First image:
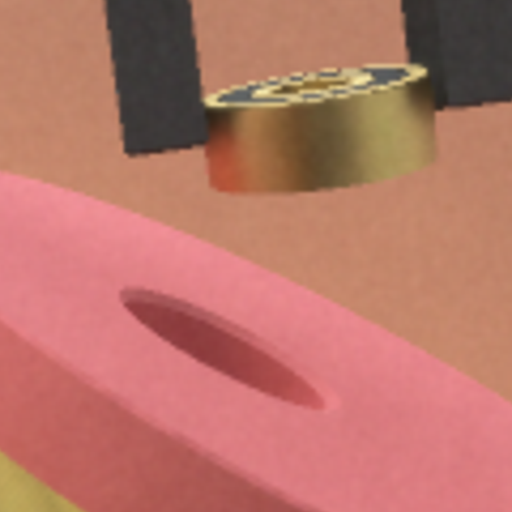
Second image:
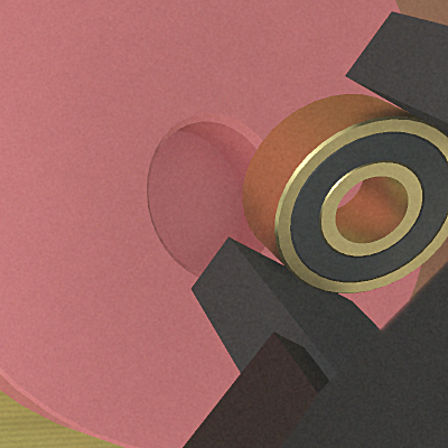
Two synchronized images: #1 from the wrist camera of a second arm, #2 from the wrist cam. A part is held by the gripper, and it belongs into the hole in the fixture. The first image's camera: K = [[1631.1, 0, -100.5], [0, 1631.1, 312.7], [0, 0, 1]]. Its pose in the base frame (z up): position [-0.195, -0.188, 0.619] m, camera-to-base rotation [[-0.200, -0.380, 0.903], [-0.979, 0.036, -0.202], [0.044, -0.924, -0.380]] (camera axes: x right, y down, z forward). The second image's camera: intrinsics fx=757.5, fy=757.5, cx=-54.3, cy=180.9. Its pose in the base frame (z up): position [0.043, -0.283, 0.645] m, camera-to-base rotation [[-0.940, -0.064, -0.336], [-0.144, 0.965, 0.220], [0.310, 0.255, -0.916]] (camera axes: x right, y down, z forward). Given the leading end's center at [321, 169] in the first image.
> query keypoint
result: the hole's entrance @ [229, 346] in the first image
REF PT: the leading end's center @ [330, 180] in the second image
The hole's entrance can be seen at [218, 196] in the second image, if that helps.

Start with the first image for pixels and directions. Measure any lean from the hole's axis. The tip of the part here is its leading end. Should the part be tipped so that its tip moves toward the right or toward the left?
Its tip should move toward the left.
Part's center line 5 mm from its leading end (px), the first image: [316, 124]
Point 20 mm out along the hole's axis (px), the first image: [314, 187]
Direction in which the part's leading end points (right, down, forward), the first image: [0.16, 0.96, 0.22]
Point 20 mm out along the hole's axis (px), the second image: [318, 180]
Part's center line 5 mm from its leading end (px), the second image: [352, 196]
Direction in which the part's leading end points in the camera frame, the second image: [-0.09, -0.40, 0.91]
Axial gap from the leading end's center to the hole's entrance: 22 mm
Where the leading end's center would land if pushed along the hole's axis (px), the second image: [218, 198]
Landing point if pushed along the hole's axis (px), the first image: [226, 345]

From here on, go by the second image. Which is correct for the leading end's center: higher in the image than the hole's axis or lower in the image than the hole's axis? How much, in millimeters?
0 mm
